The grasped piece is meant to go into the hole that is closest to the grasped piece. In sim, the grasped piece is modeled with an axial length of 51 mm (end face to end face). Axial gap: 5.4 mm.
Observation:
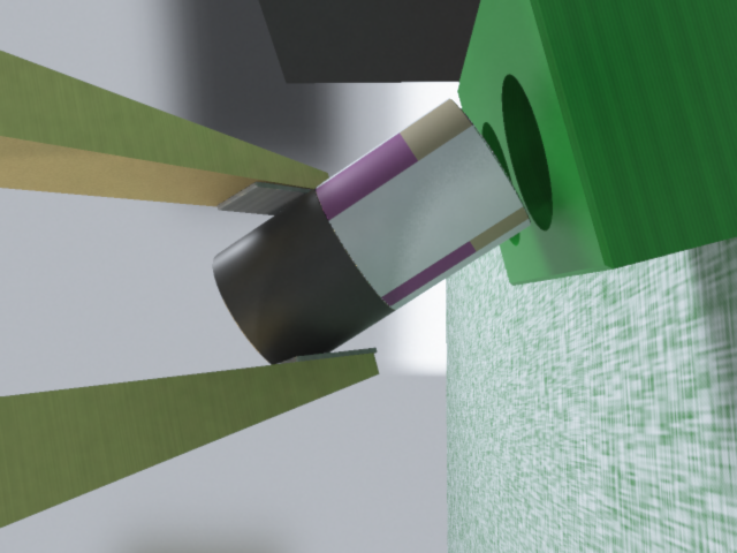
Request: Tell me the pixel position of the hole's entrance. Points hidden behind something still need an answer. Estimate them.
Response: [525, 153]
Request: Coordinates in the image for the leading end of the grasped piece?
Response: [490, 161]
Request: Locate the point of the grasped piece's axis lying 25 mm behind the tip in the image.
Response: [370, 239]
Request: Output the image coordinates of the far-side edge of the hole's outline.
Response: [510, 157]
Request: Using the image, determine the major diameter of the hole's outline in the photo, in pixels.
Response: 160
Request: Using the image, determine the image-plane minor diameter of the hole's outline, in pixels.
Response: 35
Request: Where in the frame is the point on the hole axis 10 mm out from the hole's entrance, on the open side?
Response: [467, 169]
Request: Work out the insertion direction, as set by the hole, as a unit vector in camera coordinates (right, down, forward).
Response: [0.97, -0.26, -0.03]
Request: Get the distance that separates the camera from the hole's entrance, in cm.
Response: 12.6 cm
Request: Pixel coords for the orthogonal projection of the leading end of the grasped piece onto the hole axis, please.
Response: [494, 162]
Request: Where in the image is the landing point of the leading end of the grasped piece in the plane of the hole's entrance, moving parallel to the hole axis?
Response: [521, 152]
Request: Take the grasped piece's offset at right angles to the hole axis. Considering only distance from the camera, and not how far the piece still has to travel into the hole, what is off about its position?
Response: It is too far from the camera
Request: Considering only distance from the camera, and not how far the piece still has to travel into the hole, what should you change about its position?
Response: Move it closer to the camera
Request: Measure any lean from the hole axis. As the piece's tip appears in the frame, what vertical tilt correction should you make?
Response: Tip tilted down
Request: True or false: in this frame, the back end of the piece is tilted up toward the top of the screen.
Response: False
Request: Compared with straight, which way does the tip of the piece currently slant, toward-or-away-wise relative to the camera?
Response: Toward the camera
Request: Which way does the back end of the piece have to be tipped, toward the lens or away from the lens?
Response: Toward the lens
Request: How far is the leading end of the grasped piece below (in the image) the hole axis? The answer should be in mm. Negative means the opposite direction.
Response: -0.4
